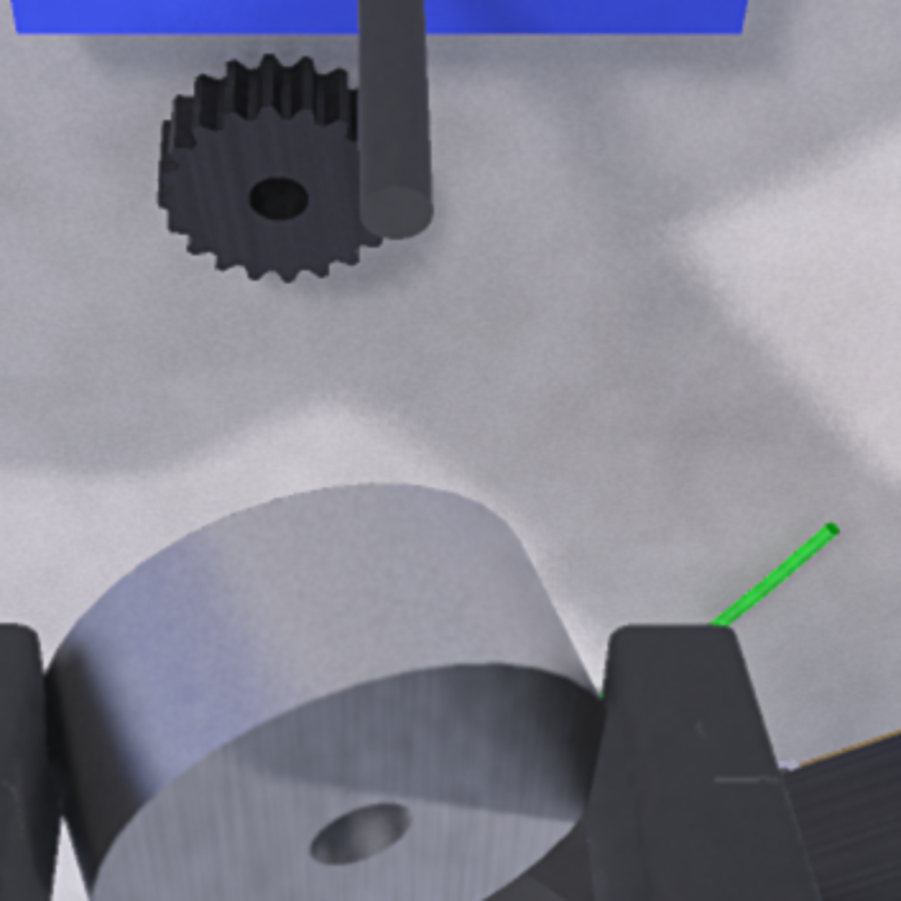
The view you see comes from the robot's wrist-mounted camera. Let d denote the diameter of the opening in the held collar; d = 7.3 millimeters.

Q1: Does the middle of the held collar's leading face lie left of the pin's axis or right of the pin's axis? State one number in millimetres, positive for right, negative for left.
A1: -8.7

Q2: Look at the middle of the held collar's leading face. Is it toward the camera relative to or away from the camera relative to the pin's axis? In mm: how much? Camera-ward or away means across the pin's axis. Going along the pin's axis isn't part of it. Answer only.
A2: toward, 5.1 mm

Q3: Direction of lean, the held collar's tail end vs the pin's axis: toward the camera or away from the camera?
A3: toward
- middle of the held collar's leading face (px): (289, 656)
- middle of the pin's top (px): (396, 213)
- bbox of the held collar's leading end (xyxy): [35, 480, 527, 805]
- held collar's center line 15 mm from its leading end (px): (359, 830)
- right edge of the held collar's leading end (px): (527, 587)
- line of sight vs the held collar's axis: 57.2°
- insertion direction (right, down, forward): [-0.02, -0.82, 0.58]
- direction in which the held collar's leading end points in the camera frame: [-0.34, -0.75, 0.56]
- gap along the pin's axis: 49.2 mm
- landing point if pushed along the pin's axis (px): (296, 171)
